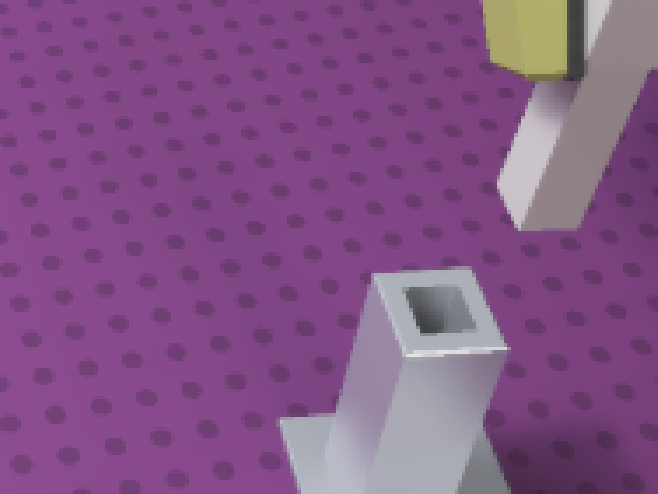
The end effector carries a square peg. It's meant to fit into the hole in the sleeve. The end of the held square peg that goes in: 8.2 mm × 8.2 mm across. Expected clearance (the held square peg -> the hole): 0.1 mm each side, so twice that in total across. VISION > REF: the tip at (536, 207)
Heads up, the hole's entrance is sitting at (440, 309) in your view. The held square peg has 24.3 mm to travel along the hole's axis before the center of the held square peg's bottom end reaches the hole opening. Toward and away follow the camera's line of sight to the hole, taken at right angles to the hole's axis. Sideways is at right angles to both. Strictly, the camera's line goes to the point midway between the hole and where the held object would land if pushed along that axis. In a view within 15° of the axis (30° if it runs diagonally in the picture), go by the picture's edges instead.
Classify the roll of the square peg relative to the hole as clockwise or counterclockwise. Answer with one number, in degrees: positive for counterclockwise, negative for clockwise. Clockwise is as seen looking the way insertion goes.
0

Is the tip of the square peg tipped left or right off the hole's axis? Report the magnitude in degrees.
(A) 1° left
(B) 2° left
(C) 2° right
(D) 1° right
B

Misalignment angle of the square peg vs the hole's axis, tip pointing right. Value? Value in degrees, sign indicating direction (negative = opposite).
-2

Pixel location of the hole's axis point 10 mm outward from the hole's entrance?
(454, 264)

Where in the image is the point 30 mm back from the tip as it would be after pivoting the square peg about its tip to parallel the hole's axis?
(595, 41)
